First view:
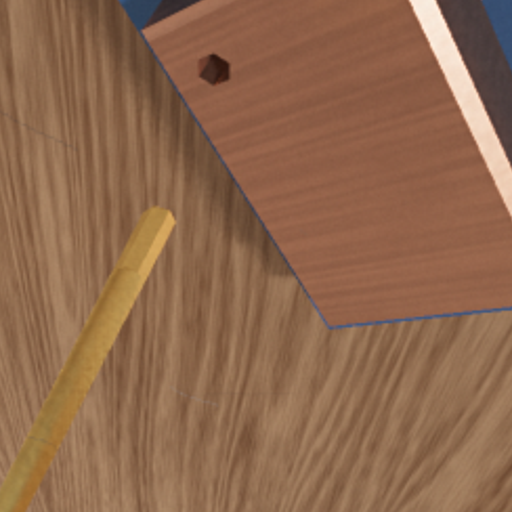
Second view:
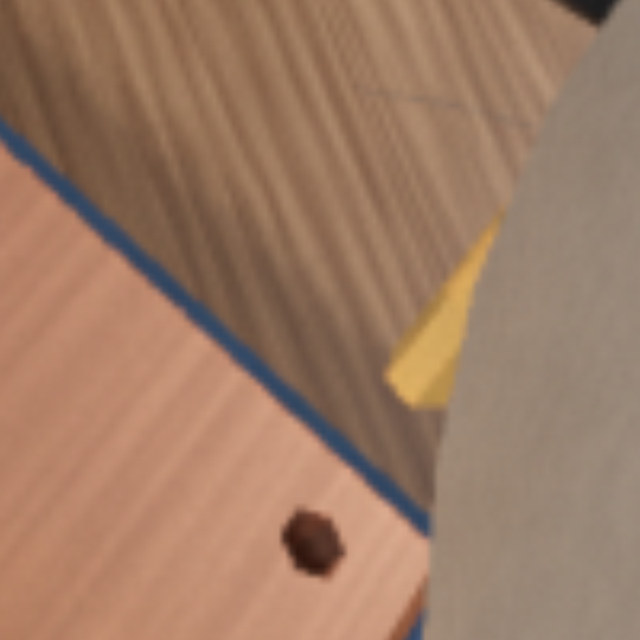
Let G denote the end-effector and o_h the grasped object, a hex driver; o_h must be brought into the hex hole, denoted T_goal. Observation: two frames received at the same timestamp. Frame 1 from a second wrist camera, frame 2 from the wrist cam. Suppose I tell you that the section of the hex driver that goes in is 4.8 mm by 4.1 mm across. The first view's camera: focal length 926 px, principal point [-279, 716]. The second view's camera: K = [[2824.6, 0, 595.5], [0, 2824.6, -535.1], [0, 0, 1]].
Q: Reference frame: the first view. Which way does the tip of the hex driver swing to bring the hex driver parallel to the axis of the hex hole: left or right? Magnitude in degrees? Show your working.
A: Tip at [159, 215]
30 mm back along its center line: [61, 405]
If it were straight, that would be at [39, 391]
The difference has a component of 26.4 px right
At about 7.02 px/mm, that's 26.4 / 7.02 = 3.8 mm
Its tail end leans asin(3.8 / 30) = 7° that way, so its tip points left
Answer: Right, 7 degrees
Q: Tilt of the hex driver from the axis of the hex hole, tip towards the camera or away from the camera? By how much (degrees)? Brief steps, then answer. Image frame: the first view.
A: Tip at [159, 215]
30 mm back along its center line: [61, 405]
If it were straight, that would be at [39, 391]
The difference has a component of 2.1 px away from the camera
At about 3.26 px/mm, that's 2.1 / 3.26 = 0.6 mm
Its tail end leans asin(0.6 / 30) = 1° that way, so its tip points towards the camera
Answer: Towards, 1 degree
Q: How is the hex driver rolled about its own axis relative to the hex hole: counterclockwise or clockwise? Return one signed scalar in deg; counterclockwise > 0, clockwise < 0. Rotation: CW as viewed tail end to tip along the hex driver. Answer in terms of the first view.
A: +16
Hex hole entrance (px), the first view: [213, 69]
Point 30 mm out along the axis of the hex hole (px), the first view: [94, 245]
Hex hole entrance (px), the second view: [313, 543]
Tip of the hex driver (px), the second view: [417, 378]
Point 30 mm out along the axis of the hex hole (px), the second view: [557, 330]
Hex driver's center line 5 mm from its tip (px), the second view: [450, 336]
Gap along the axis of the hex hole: 22.0 mm
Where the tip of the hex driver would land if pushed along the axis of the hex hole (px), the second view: [243, 534]
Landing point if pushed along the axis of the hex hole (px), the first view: [248, 86]
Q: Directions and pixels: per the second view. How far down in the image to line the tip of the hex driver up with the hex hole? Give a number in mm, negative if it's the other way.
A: +3.5
